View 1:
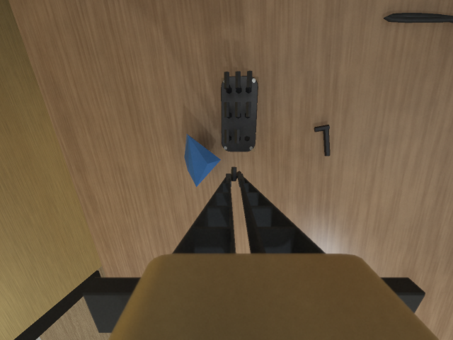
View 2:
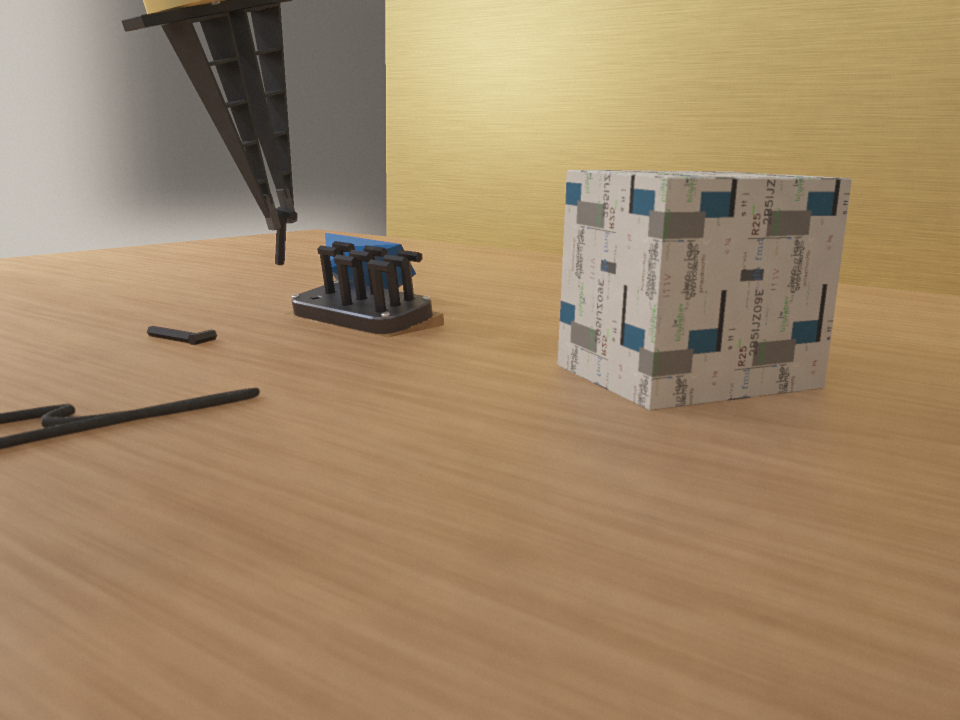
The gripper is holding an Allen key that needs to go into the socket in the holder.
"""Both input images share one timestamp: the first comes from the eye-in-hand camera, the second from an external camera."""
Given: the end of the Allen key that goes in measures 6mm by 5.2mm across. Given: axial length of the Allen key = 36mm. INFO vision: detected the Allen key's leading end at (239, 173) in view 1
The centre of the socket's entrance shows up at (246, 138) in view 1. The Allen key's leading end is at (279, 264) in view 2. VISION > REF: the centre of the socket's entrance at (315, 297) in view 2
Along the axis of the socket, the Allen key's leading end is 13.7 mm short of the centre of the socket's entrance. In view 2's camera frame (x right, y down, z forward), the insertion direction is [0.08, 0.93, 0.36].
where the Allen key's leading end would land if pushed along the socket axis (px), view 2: (283, 285)
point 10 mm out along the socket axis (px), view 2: (313, 281)
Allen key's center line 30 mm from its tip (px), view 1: (234, 177)
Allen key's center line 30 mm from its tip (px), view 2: (281, 217)
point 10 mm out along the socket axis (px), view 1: (247, 139)
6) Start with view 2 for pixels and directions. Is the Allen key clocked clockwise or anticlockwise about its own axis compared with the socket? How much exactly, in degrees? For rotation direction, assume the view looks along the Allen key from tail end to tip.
Can't tell exactly from this view: somewhere between 25° clockwise and 23° anticlockwise. I'd look again from closer, or from another side.
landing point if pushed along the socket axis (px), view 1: (239, 170)
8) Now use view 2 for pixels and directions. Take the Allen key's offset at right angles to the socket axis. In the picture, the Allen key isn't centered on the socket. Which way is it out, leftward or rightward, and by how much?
Leftward, 18.3 mm
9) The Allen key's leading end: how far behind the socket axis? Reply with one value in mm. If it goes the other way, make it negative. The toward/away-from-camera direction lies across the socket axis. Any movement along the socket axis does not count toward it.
38.7
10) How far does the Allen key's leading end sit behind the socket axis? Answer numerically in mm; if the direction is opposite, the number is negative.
38.7
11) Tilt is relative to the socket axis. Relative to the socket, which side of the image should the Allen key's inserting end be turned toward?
Right
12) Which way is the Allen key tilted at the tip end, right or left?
Left
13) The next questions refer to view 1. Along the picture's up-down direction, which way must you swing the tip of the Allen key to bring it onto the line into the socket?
Upward
